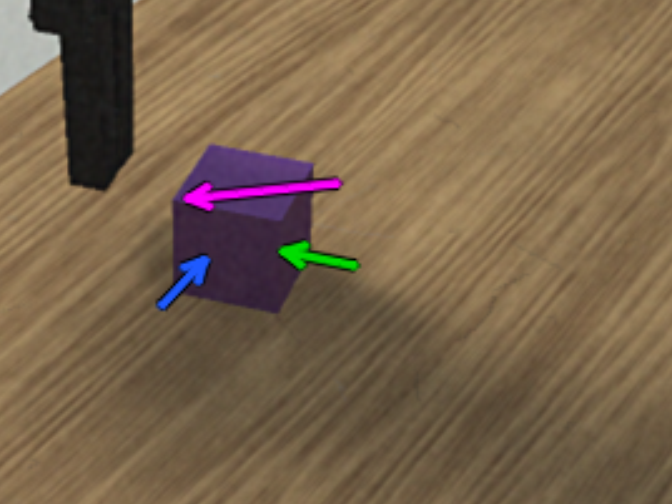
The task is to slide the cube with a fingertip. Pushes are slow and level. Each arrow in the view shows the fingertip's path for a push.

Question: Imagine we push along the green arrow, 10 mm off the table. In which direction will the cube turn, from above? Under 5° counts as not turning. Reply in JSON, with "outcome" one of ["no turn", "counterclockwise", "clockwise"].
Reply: {"outcome": "no turn"}
